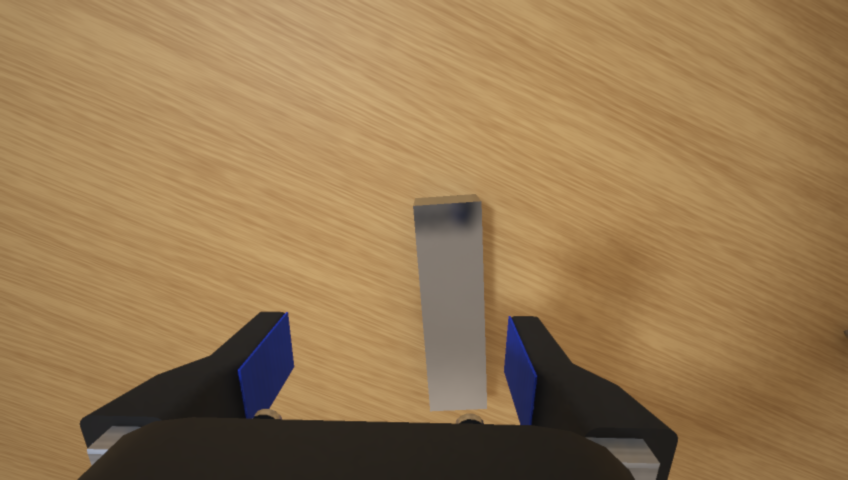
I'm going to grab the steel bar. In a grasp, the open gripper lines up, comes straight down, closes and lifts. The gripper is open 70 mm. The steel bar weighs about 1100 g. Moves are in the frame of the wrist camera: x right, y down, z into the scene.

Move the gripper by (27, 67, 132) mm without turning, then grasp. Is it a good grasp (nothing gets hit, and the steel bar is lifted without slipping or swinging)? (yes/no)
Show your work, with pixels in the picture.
Open fingertips: (400, 380) and (500, 382)
Their height above the table: 10 mm
Way in: clear.
The fingers overlap it by 16 mm from their tips.
Width at the pads: 38 mm
Once gripped, the pads press on it head-on.
Weight: about 1100 g
Center of mass: (452, 306), 62 mm horizontally from the middle of where it's gripped
That's more twist than the pads can resist.
Answer: no

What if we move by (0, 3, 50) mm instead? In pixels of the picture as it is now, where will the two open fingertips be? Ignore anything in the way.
(332, 316) and (480, 318)

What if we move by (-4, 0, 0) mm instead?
(278, 340) and (492, 344)

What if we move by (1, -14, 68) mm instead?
(343, 276) and (477, 278)

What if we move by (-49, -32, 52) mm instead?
(231, 241) and (377, 243)

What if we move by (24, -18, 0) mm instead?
(365, 286) and (580, 289)

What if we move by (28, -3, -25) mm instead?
(363, 357) and (639, 363)

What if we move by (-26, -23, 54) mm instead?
(279, 261) and (424, 263)
